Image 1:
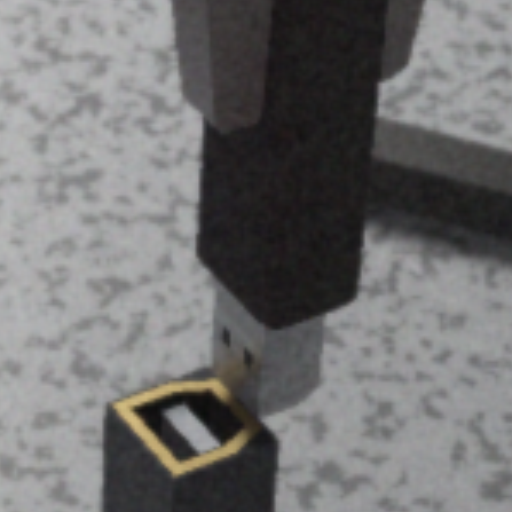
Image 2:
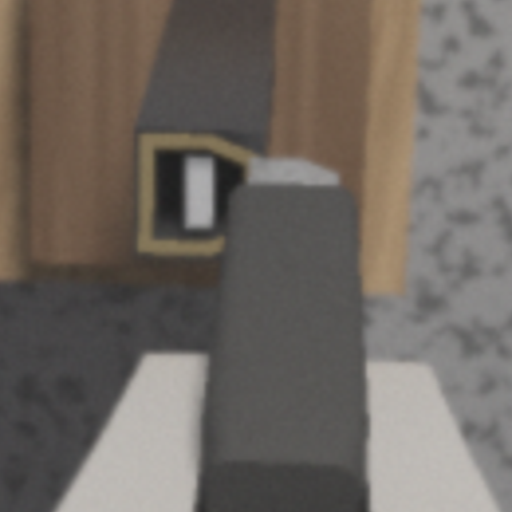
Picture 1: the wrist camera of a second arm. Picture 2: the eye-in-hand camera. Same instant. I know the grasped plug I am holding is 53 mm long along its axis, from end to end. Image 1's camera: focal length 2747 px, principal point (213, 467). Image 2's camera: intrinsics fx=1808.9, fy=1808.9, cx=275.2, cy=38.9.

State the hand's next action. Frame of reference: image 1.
Shift the grasped plug 6.6 mm left and 4.6 mm toward the camera. Then push it straight in.

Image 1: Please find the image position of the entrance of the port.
(191, 421)

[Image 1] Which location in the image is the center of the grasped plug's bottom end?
(268, 384)

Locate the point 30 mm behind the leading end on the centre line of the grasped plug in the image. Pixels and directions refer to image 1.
(289, 107)

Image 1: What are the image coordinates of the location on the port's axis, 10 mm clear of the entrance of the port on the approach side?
(196, 334)

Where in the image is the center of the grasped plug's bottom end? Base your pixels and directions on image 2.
(293, 203)

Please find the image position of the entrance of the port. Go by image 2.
(198, 195)

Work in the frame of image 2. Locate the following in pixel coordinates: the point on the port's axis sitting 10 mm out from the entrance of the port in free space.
(190, 241)

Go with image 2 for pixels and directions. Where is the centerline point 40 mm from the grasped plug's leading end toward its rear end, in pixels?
(284, 437)

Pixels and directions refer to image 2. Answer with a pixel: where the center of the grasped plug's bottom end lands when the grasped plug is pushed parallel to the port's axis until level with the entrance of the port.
(293, 198)

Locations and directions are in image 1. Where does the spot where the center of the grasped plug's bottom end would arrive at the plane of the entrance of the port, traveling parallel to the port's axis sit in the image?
(267, 393)

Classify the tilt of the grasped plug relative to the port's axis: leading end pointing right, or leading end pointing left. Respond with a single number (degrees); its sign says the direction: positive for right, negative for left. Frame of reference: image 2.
0.0
